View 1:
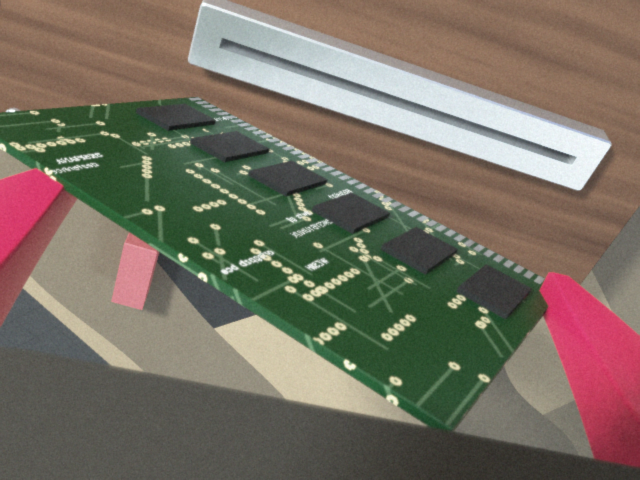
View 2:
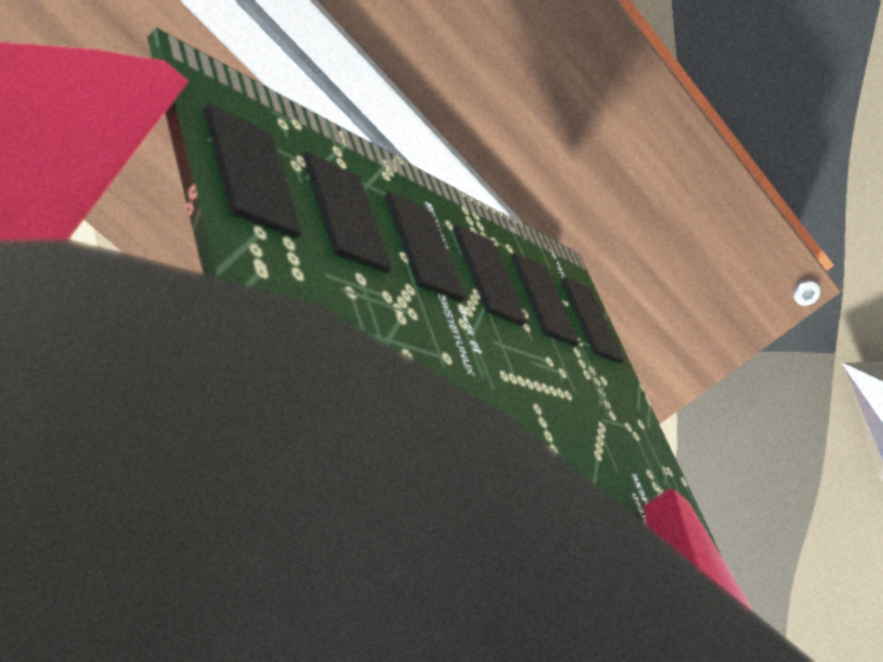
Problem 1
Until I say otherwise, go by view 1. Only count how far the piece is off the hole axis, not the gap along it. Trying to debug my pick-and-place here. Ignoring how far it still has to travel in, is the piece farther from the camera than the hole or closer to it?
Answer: Farther
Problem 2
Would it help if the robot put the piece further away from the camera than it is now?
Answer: No
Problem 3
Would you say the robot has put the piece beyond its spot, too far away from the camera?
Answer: Yes
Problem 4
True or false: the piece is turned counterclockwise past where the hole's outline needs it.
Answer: True
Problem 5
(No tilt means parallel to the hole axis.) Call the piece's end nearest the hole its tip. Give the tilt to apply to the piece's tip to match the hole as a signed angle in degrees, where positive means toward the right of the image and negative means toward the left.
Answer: -26°
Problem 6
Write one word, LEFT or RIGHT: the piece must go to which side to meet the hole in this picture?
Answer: RIGHT
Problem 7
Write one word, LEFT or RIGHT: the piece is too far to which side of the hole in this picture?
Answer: LEFT
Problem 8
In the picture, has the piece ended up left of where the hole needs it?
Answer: Yes
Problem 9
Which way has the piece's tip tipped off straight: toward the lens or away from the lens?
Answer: Away from the lens, by 25°.
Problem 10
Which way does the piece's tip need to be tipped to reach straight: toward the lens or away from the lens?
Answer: Toward the lens, by 25°.
